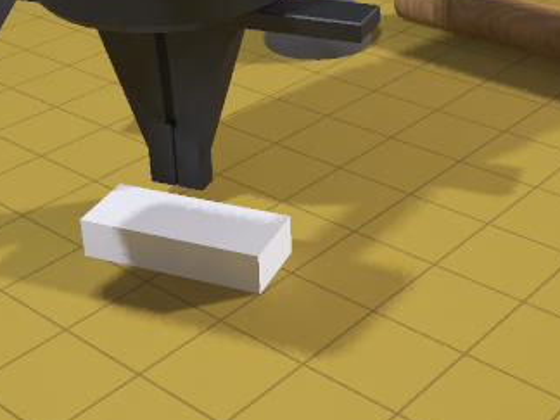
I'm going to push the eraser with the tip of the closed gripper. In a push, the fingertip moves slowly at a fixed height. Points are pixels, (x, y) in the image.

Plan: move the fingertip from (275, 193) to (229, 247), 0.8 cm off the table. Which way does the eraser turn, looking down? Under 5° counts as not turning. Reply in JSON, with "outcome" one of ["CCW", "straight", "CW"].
{"outcome": "CW"}
